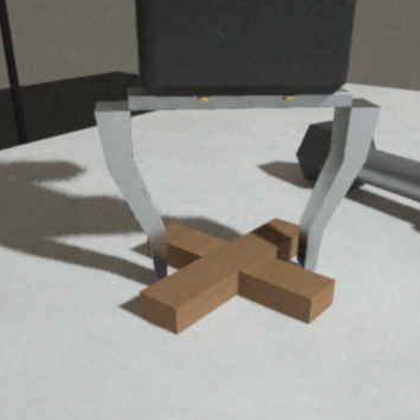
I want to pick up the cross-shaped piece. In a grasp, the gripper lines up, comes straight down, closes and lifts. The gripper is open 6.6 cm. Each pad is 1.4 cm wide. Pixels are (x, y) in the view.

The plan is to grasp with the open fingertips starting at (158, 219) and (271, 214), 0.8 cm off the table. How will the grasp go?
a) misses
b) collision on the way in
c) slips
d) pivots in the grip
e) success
a
